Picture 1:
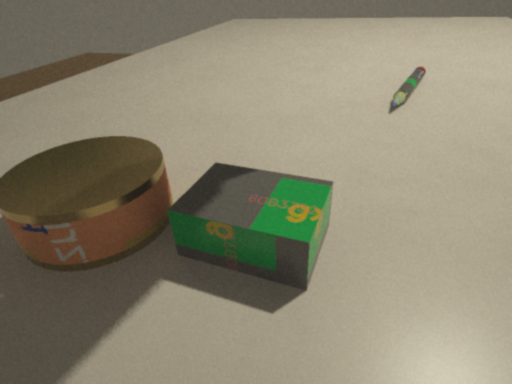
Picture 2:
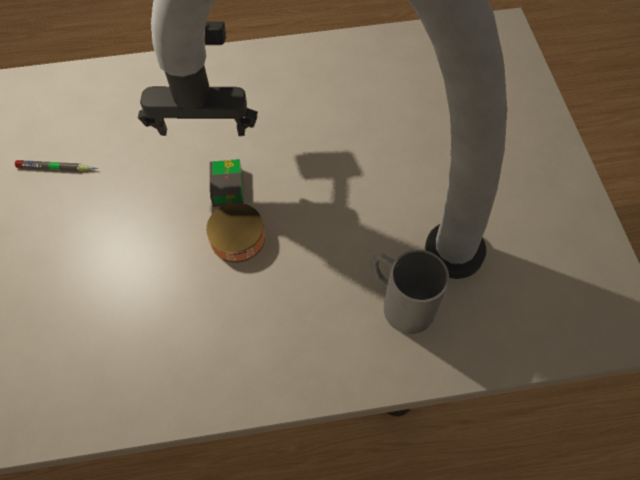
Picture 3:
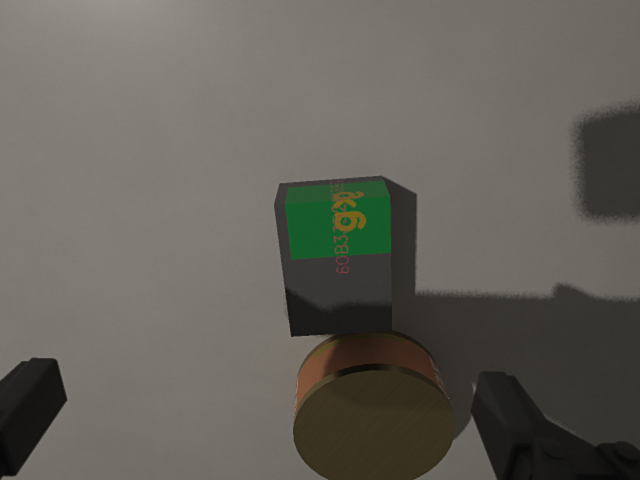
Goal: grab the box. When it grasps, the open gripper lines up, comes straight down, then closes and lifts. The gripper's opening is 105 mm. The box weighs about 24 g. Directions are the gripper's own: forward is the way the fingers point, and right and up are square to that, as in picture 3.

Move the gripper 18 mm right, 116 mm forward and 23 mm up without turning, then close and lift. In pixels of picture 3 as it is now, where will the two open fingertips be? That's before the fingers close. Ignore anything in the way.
(219, 167) and (446, 176)

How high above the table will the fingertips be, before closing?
4 mm

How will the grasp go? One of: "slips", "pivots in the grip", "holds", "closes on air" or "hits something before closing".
slips

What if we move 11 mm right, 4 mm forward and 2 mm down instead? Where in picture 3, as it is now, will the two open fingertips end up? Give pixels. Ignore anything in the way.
(115, 376) and (508, 387)
